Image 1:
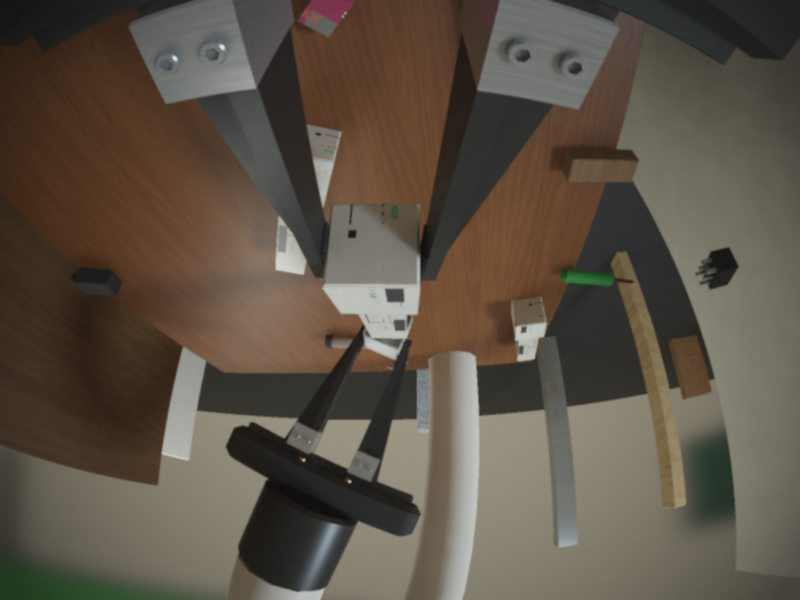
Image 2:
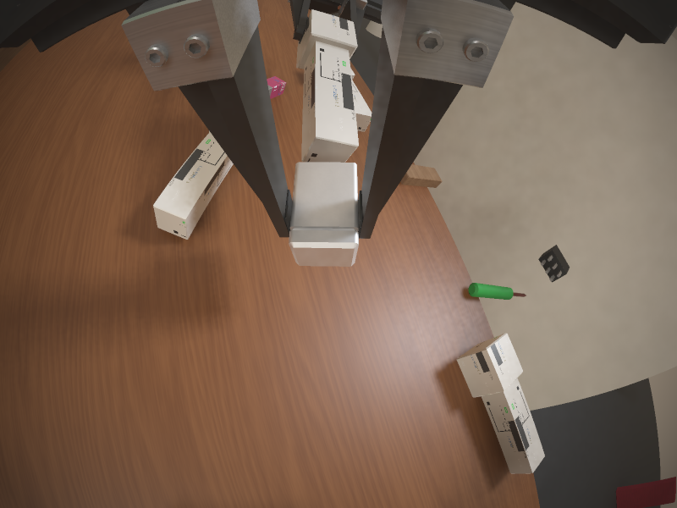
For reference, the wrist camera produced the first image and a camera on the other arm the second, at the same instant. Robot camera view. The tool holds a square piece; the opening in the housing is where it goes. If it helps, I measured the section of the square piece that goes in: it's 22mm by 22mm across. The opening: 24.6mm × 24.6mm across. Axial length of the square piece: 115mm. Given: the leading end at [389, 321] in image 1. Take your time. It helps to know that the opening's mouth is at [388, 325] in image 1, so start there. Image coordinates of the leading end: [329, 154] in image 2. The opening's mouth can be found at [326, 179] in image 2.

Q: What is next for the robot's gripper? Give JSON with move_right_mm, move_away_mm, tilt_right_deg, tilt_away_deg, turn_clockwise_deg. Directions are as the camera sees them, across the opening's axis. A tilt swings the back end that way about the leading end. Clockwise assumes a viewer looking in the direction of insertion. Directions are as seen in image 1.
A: {"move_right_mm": -0.5, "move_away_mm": 1.4, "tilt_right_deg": 4, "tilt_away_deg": 3, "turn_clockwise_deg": 22}
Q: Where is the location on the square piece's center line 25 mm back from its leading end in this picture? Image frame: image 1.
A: [387, 311]
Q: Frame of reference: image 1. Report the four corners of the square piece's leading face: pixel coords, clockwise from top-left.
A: [373, 305], [406, 305], [405, 337], [372, 337]
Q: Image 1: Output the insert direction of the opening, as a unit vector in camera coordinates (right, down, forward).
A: [-0.06, 0.33, 0.94]
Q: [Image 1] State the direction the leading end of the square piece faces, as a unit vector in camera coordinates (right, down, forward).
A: [0.02, 0.28, 0.96]
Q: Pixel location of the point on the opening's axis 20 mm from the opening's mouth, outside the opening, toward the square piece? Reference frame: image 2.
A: [327, 147]
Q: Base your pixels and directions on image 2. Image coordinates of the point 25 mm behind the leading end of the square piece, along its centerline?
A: [327, 117]
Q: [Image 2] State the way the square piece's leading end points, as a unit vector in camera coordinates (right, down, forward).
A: [0.04, 0.97, -0.25]
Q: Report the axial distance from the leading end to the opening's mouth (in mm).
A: 14.4
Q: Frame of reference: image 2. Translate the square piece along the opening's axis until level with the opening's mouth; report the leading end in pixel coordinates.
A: [328, 177]
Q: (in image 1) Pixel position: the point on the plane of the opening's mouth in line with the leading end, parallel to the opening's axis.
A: [389, 327]
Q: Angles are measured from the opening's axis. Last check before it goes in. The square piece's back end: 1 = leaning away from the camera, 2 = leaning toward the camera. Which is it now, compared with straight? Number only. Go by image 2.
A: 2
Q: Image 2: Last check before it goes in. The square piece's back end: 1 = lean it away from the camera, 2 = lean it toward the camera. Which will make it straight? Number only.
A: 1
